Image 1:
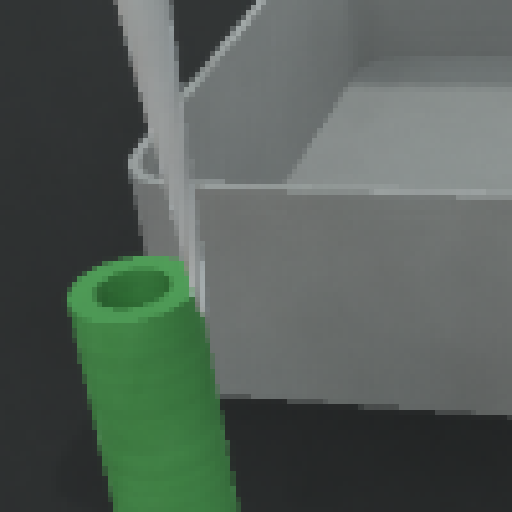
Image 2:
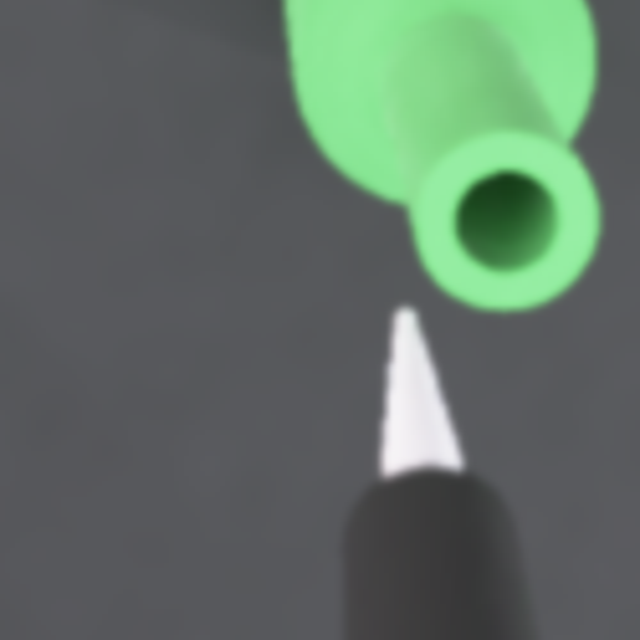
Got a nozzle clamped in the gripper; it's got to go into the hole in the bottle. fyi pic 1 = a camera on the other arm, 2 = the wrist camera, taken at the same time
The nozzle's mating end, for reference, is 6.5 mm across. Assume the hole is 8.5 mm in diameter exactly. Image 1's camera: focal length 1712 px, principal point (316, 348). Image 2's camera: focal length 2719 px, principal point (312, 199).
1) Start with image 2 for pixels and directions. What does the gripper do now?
Move the nozzle 9.8 mm right and 5.1 mm to the near side. Then slide it straight in.
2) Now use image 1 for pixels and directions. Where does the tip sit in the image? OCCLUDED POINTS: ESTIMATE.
(203, 311)
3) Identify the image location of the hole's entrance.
(132, 288)
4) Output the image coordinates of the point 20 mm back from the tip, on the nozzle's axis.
(170, 139)
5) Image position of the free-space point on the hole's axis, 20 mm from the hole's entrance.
(98, 119)
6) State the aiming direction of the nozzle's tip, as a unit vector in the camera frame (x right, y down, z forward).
[0.13, 0.82, 0.56]
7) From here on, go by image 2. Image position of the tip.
(405, 318)
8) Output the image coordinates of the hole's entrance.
(506, 221)
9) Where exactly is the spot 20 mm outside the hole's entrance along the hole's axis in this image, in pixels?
(534, 294)
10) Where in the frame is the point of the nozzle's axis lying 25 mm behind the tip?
(416, 418)
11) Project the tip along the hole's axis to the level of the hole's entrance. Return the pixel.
(404, 315)
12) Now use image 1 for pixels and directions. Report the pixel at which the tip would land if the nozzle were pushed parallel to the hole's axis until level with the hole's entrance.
(204, 316)
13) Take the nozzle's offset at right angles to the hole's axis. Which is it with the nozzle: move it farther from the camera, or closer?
Move it farther from the camera, 8.6 mm.
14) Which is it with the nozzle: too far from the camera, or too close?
Too close to the camera, 8.6 mm.
